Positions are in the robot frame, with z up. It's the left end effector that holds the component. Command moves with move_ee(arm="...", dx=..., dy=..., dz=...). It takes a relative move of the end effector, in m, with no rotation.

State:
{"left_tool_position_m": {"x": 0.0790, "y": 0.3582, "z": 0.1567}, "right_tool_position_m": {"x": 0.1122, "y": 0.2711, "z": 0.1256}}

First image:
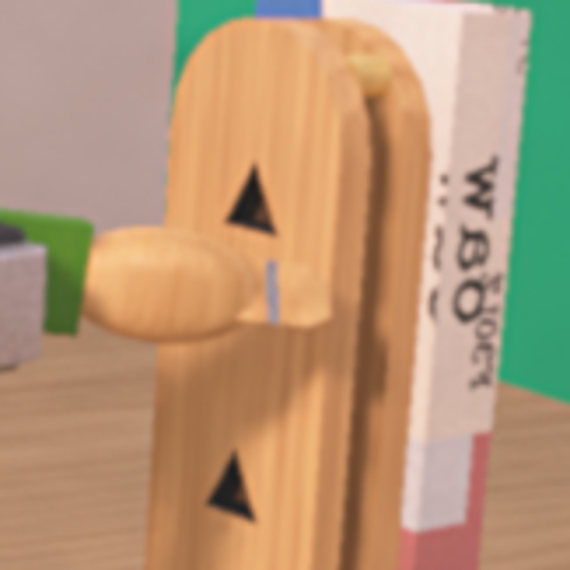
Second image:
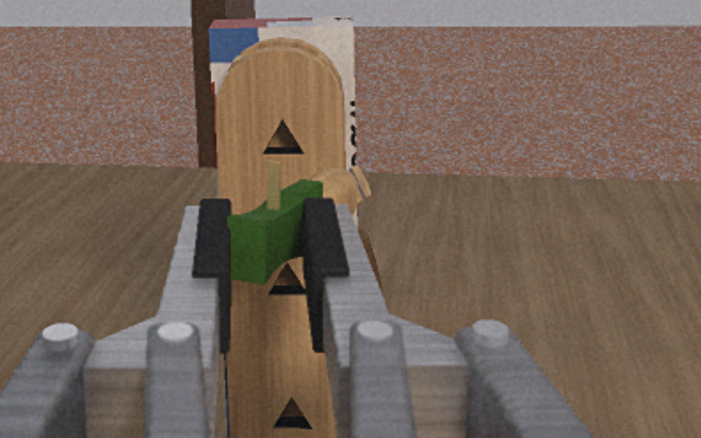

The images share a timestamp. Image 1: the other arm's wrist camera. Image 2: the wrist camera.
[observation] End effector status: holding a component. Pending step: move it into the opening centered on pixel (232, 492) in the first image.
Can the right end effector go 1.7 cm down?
move_ee(arm="right", dx=0.0000, dy=0.0000, dz=-0.0170)
